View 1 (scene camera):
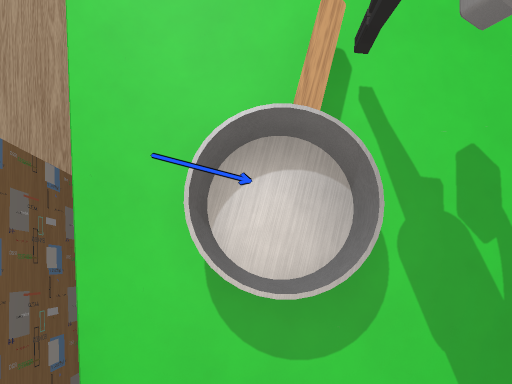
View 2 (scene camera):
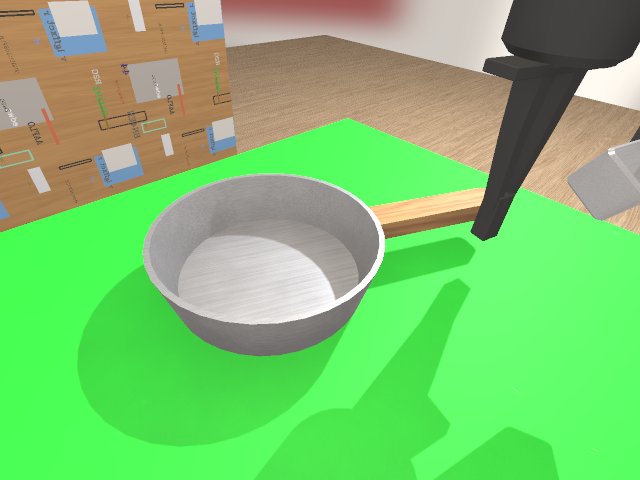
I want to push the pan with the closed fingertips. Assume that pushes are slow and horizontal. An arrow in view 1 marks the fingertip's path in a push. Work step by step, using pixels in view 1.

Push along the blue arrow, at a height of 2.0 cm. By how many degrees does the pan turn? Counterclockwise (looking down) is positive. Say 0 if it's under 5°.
Center of mass: (283, 192)
Path: (152, 155) to (249, 180)
Looking along the push, its line passes 0.1 cm left of the center of mass.
That leaves almost no lever to turn it.
Answer: 0
